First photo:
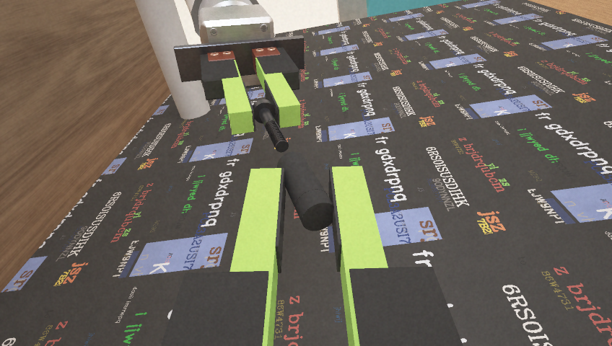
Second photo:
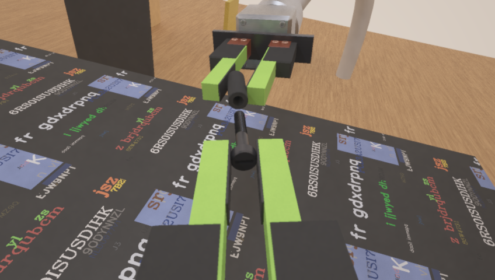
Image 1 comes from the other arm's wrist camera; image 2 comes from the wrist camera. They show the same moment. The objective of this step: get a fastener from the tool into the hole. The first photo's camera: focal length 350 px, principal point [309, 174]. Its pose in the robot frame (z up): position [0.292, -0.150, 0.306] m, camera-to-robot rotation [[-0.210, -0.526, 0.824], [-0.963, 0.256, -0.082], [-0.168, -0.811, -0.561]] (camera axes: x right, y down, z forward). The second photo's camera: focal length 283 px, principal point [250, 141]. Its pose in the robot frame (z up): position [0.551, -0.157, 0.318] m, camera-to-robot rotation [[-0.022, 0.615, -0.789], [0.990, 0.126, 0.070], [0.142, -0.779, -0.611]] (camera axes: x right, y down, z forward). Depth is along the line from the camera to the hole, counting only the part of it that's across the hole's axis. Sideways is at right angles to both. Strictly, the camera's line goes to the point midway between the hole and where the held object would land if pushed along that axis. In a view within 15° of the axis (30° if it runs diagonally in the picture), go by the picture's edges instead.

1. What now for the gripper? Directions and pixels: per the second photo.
Shift the fastener 0.6 mm towards the camera. Then push it straight in.
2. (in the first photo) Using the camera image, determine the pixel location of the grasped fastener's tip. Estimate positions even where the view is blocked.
[282, 146]
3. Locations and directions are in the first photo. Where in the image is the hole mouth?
[291, 164]
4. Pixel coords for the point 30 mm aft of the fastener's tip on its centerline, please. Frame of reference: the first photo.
[266, 117]
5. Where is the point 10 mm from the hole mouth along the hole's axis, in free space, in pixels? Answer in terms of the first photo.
[284, 151]
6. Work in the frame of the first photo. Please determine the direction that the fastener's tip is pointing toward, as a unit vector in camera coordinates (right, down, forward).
[0.32, 0.54, -0.78]
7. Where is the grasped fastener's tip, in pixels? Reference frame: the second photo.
[239, 114]
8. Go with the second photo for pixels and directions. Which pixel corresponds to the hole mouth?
[238, 100]
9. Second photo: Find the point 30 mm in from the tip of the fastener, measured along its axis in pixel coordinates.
[242, 148]
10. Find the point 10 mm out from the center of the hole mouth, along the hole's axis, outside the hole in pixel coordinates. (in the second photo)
[239, 109]
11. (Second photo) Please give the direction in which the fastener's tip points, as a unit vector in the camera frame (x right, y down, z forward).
[-0.09, -0.58, 0.81]
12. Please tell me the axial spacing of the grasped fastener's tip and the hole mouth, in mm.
15.1 mm
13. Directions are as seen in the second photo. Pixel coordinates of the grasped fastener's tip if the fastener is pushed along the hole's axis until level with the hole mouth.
[237, 101]
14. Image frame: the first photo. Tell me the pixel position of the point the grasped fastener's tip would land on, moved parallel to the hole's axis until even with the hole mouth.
[292, 165]
